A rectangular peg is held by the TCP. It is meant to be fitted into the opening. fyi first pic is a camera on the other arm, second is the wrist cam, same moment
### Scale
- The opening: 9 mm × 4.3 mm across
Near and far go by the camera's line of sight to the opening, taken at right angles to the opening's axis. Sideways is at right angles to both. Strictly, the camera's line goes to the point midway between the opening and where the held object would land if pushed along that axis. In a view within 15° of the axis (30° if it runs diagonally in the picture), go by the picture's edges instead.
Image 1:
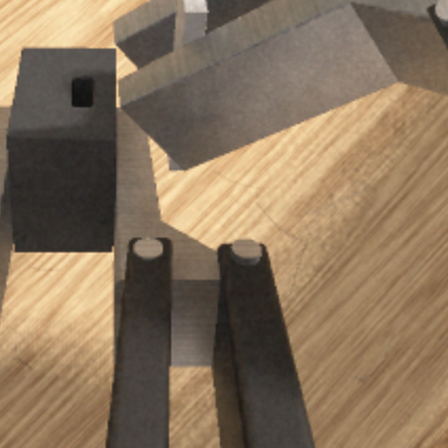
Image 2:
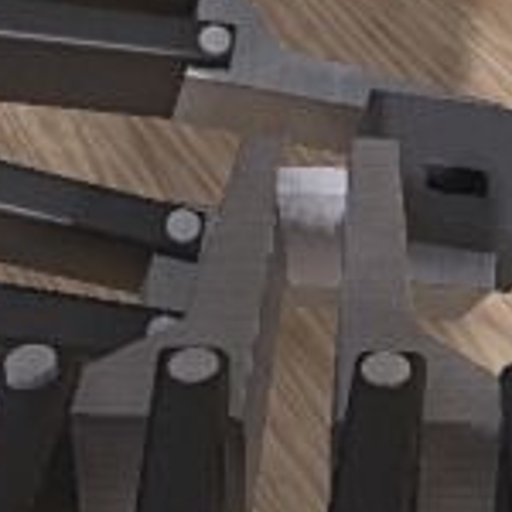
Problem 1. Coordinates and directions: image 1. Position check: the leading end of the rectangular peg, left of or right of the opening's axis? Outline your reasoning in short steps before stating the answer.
Tip at (176, 152), opening at (82, 91)
Gap along the axis ≈ 0.7 mm
Pushed straight in, it lands at (175, 155)
Its miss has a component of 95.7 px right
Scale that way ≈ 5.58 px/mm
Offset = 95.7 / 5.58 = 17.2 mm
Final answer: Right

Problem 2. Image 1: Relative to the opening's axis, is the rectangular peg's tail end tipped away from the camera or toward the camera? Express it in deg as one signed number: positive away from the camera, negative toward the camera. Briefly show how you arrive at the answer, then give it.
Tip at (176, 152)
30 mm back along its center line: (190, 17)
If it were straight, that would be at (187, 2)
The difference has a component of 13.8 px toward the camera
At about 3.5 px/mm, that's 13.8 / 3.5 = 3.9 mm
Its tail end leans asin(3.9 / 30) = 7° that way, so its tip points away from the camera
Final answer: -7

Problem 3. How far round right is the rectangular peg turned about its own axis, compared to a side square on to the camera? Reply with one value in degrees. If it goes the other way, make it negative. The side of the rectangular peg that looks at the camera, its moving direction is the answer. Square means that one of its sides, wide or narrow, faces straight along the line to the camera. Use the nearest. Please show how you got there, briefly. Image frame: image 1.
Across its tip, its midline runs from (167, 153) to (185, 152)
Square to the camera, that would run from (166, 151) to (185, 154)
So it's rolled about 11° right
Final answer: 11

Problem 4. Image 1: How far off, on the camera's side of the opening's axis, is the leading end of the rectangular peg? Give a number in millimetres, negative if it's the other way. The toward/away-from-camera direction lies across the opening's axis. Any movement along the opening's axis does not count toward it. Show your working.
Image 1: tip at (176, 152), opening at (82, 91)
Image 2: tip at (320, 274), opening at (457, 179)
Let g be the gap along the axis, d the offset away from image 1's camera, and s the offset to the right in image 1
s ≈ 17.1 mm
In image 1 it looks -10.7 mm out along the axis: 0.8 g + 0.6 d - 0.04 s = -10.7
In image 2 it looks -10.5 mm across the axis (right is positive): 0.94 d + 0.35 s = -10.5
Solving: g = 0.6 mm, d = -17.5 mm
Final answer: 17.5
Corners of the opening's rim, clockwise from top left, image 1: (71, 76), (94, 77), (92, 105), (69, 105)
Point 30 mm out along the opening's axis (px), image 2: (503, 91)
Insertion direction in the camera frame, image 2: [-0.18, 0.48, 0.86]
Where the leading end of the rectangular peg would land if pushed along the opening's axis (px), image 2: (319, 275)
